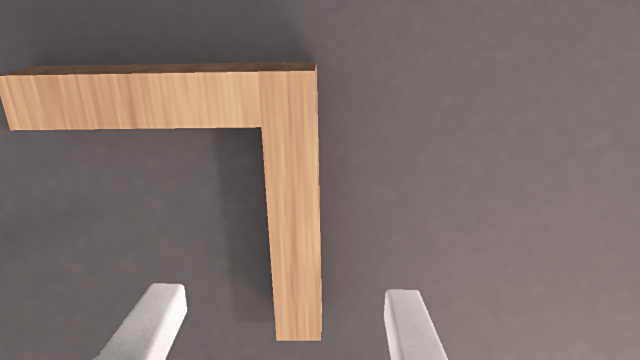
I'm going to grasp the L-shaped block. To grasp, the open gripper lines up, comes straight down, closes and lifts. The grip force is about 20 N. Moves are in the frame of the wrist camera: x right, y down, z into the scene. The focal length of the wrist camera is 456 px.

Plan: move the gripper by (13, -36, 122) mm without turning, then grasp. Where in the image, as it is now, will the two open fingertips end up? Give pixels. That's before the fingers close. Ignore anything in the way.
(278, 169) and (375, 171)

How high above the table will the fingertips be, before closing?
9 mm

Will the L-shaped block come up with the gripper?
No.

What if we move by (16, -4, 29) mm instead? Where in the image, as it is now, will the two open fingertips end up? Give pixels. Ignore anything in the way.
(261, 263) and (421, 267)

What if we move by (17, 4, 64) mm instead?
(275, 267) and (404, 270)
